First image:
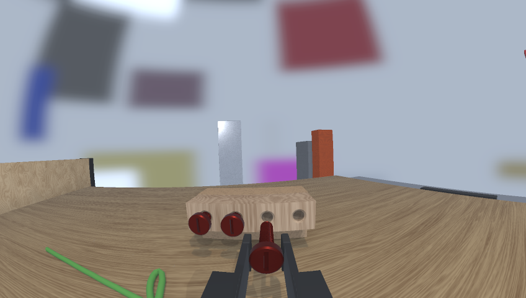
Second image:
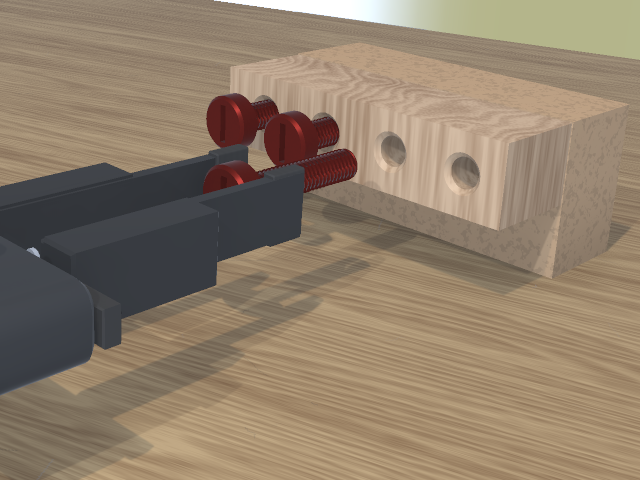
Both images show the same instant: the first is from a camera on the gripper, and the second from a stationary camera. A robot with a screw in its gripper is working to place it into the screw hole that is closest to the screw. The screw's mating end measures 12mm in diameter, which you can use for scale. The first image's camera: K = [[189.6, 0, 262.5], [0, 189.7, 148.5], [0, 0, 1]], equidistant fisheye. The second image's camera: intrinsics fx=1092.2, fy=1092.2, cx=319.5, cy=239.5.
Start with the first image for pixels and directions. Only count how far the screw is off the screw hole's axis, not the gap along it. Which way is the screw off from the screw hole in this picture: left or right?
left
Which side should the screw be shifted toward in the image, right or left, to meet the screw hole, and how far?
Right, 0.9 mm
